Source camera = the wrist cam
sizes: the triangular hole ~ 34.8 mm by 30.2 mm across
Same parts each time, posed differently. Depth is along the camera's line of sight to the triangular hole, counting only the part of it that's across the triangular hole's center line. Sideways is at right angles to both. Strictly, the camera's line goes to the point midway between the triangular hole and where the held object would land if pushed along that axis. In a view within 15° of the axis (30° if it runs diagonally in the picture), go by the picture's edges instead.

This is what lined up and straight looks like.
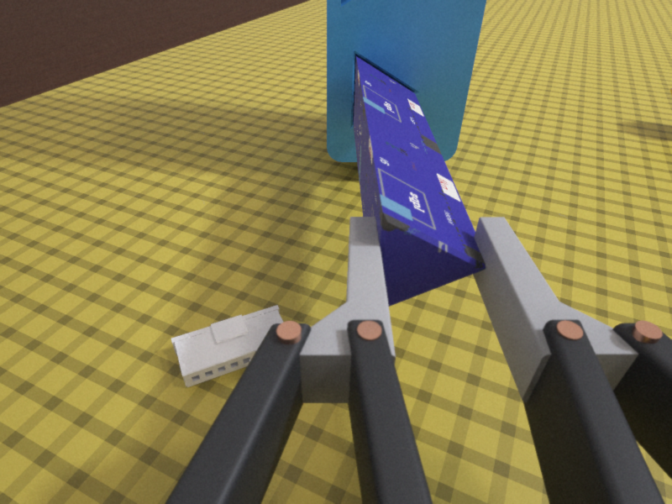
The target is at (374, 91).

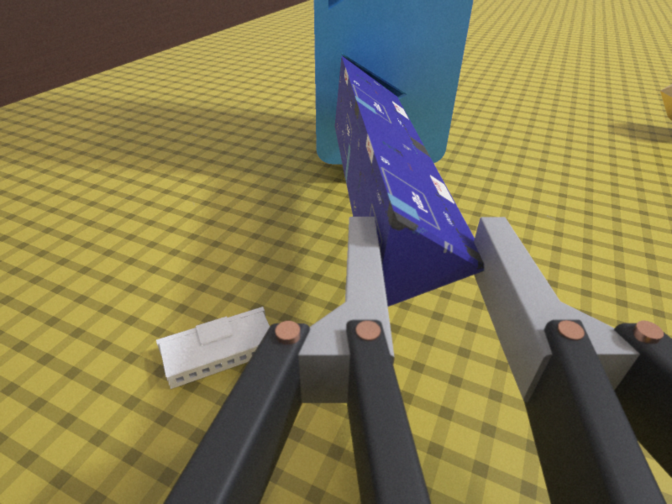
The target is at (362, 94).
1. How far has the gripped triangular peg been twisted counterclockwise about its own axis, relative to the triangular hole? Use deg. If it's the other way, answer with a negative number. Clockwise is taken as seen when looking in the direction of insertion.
-5
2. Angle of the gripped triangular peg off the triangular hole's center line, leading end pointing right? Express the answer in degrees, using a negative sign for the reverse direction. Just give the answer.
-4

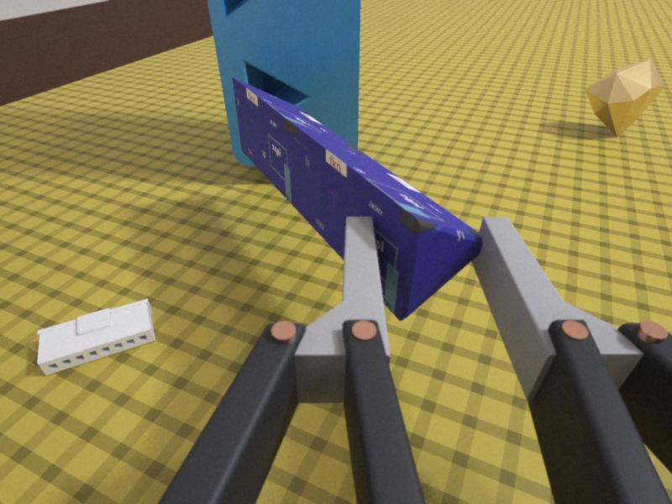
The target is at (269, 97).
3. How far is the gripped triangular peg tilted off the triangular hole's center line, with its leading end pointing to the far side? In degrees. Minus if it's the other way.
13
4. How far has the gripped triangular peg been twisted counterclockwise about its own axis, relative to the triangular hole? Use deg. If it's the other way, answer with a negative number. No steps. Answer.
-1
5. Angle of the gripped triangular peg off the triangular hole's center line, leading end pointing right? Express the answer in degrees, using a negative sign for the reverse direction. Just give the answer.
-26

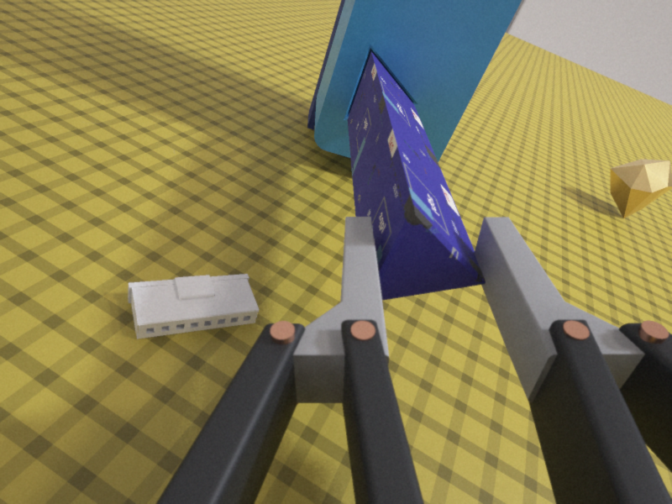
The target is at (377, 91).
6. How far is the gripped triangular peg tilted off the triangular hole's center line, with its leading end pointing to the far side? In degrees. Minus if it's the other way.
0
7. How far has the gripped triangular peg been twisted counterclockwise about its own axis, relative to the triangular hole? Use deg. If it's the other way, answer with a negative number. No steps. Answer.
0
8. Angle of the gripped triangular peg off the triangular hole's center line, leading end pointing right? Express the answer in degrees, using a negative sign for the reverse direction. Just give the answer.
0

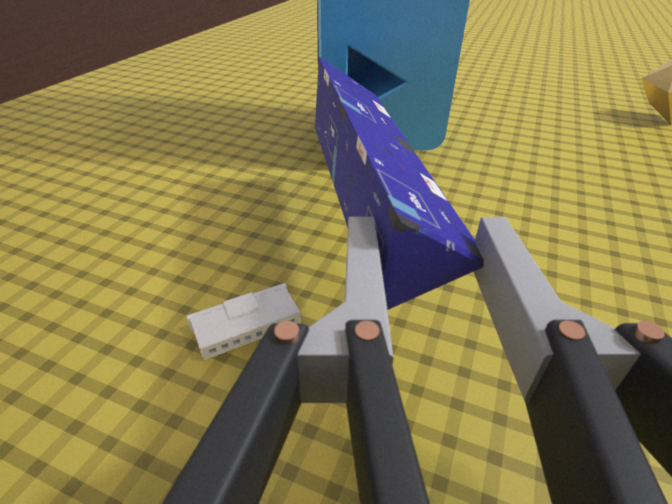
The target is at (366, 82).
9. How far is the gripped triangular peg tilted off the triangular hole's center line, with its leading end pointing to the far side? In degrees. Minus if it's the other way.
-2
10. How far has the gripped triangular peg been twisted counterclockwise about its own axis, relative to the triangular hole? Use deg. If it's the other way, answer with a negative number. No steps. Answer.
-4
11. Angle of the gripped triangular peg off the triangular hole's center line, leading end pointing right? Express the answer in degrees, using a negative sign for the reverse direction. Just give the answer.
-6

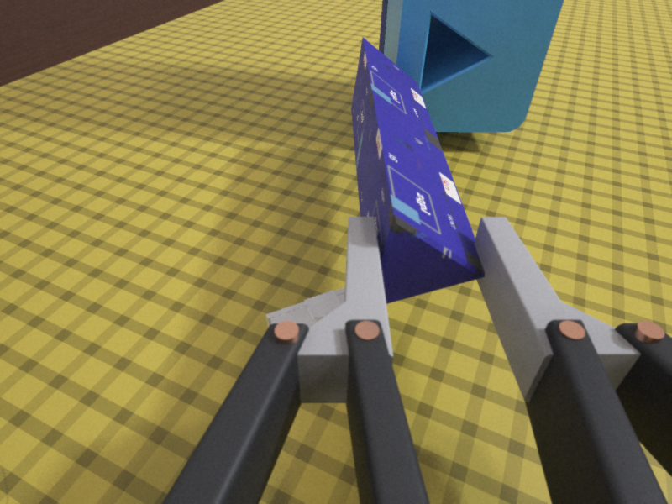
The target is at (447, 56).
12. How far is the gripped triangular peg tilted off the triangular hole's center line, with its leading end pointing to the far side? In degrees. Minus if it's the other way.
0
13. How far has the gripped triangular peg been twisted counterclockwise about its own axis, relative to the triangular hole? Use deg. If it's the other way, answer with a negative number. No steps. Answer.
-7
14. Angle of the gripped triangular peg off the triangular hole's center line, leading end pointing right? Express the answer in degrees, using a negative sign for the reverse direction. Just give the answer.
0

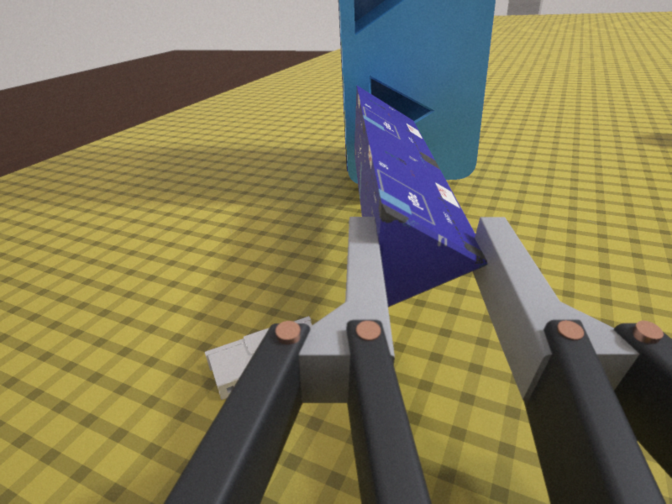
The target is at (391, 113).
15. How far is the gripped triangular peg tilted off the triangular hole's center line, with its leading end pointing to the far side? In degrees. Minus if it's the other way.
0
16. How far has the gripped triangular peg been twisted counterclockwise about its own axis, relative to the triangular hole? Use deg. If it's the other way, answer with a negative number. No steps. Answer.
-4
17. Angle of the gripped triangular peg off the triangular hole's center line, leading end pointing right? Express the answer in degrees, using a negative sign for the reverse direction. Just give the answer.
0

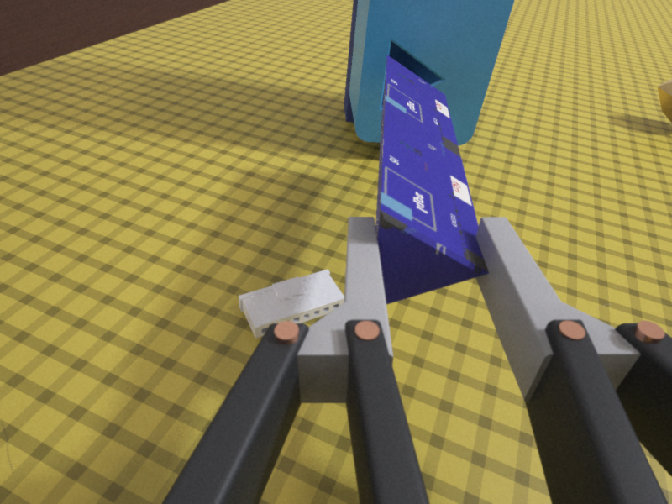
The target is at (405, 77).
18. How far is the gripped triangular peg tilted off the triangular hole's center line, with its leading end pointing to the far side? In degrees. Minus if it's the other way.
6
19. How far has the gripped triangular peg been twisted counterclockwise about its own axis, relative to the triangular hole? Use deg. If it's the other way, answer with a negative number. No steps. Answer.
4
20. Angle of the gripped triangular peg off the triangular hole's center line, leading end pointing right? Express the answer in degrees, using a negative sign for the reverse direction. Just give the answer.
6
